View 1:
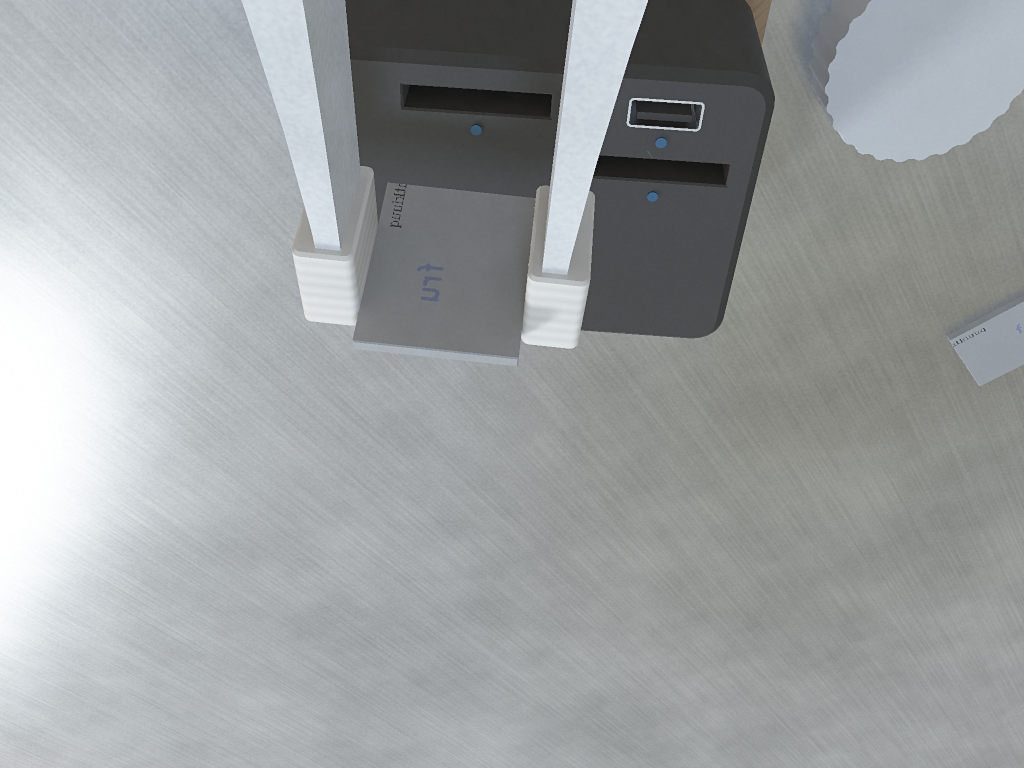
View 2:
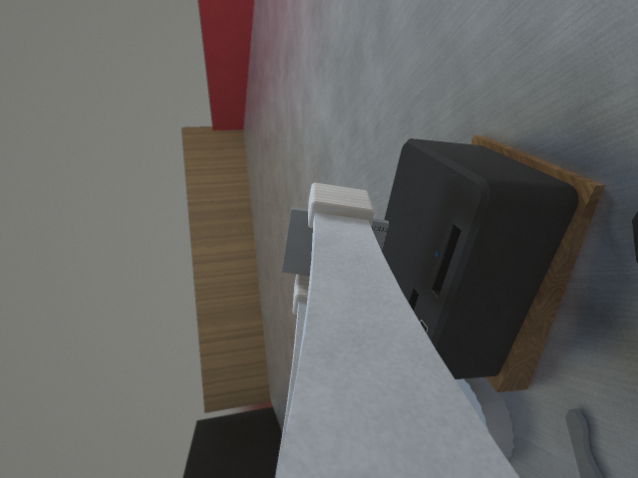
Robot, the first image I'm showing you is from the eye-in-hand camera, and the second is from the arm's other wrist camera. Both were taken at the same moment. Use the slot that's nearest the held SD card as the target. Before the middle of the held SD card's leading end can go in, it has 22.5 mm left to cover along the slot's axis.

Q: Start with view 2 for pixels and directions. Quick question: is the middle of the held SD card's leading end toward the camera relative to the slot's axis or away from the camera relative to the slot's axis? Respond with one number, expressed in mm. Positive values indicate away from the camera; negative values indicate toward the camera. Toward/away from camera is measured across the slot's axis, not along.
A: 3.9
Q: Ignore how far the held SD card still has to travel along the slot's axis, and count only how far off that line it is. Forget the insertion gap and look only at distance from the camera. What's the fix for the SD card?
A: Move it toward the camera.
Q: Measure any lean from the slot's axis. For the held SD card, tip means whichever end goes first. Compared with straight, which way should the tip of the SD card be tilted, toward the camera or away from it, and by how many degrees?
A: Away from the camera, 11°
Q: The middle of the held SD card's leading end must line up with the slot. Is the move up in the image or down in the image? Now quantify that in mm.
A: down, 2.6 mm
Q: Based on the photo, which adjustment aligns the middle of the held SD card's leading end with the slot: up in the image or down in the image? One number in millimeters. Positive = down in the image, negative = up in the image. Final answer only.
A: 2.6
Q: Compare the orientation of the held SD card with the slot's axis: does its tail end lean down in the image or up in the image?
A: up
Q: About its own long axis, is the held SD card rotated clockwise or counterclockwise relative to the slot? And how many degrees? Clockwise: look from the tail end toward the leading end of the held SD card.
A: clockwise, 2°
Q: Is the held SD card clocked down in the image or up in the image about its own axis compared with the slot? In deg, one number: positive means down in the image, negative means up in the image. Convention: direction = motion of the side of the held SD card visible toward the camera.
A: 2
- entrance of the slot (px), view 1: (476, 101)
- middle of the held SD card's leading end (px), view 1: (461, 194)
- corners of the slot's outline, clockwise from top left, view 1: (401, 85), (552, 95), (550, 118), (402, 107)
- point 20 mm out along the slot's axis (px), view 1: (464, 160)
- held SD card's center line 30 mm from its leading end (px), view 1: (437, 343)
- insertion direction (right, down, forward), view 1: [0.06, -0.68, 0.73]
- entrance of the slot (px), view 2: (445, 261)
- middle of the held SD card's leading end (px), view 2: (380, 253)
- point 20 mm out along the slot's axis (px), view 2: (392, 261)
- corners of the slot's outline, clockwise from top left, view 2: (453, 224), (460, 230), (437, 297), (431, 290)
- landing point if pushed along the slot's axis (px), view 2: (438, 254)
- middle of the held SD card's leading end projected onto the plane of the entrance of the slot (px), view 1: (474, 125)
